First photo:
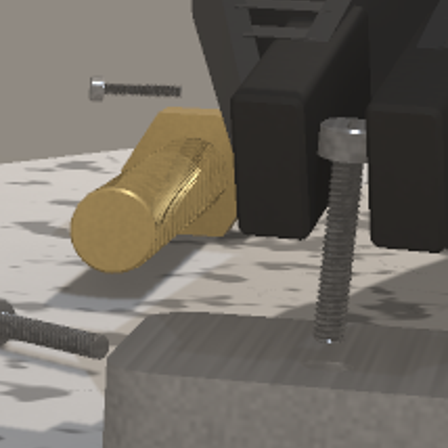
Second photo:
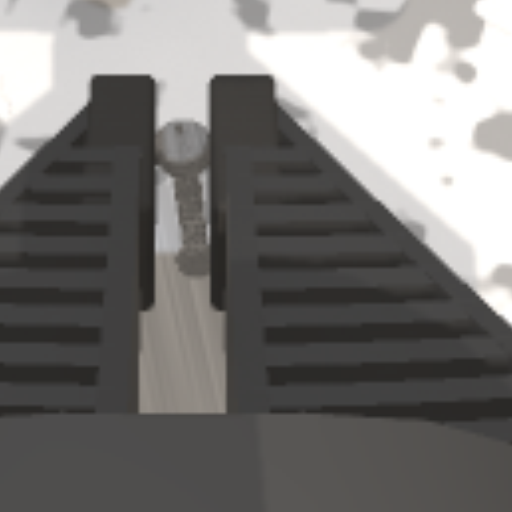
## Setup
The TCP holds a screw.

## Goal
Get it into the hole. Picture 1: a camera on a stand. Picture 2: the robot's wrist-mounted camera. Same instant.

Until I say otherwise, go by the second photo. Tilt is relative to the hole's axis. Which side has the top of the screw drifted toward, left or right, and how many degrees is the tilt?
Left, 4°
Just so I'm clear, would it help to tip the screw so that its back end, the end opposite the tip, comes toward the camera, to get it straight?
Yes
